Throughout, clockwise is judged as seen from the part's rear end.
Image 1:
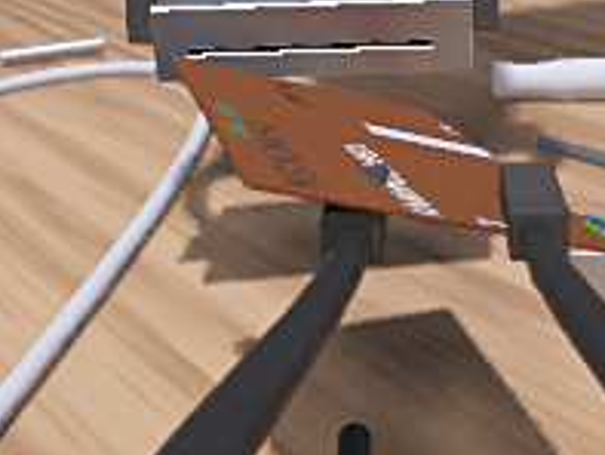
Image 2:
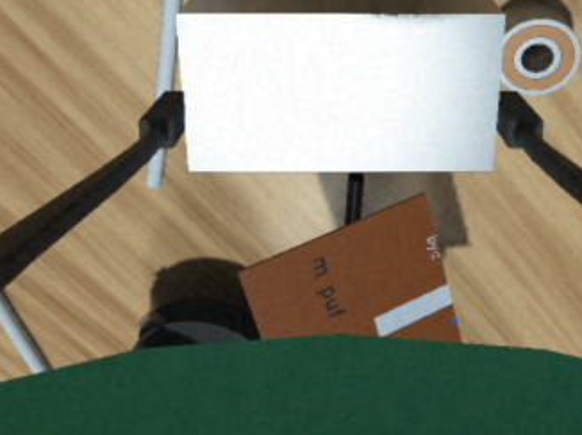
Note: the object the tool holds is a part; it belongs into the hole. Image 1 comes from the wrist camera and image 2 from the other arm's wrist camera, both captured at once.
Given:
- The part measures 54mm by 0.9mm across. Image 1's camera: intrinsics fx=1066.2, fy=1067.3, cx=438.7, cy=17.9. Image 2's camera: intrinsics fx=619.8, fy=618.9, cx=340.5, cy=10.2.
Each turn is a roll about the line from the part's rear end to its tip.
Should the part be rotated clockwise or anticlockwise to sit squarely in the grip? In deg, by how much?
Anticlockwise, 17.8 degrees
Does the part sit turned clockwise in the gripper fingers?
Yes
